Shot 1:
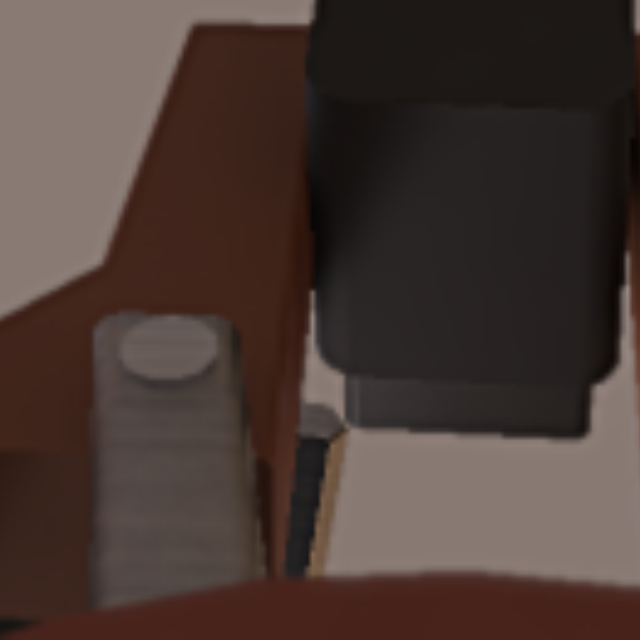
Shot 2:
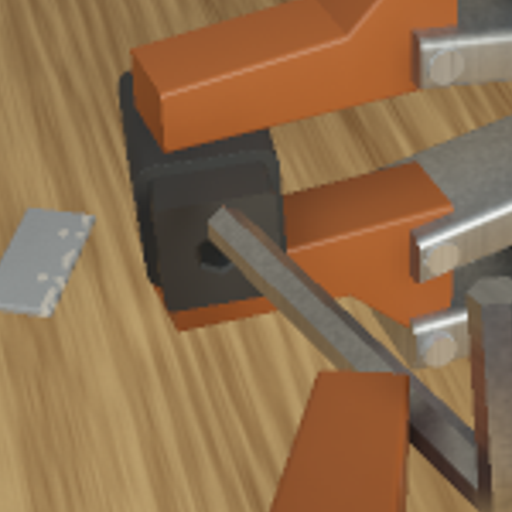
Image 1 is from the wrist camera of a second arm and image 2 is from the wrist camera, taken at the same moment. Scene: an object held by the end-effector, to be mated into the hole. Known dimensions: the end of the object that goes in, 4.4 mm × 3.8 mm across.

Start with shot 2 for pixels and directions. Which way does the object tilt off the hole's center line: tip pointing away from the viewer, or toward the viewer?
Away

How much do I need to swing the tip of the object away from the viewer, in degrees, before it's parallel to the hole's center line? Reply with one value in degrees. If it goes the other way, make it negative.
-7

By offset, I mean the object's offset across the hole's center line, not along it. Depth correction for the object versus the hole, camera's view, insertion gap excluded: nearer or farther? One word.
farther

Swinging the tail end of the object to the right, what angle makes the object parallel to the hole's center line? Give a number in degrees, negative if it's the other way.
-17

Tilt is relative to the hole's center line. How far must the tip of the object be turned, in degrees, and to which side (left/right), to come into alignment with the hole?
17 degrees, right
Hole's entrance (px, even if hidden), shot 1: (472, 340)
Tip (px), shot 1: (314, 419)
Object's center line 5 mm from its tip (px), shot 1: (302, 488)
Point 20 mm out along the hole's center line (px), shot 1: (471, 551)
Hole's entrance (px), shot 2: (220, 253)
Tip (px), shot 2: (223, 224)
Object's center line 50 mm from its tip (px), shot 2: (471, 465)
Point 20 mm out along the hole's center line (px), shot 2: (247, 371)
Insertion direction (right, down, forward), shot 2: [-0.23, -0.49, 0.84]
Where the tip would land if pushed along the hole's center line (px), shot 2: (213, 182)
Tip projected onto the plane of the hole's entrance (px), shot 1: (310, 334)

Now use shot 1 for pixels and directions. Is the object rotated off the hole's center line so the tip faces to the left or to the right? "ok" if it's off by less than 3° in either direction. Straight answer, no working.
Right

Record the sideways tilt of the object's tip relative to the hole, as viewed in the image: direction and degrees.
Right, 10°
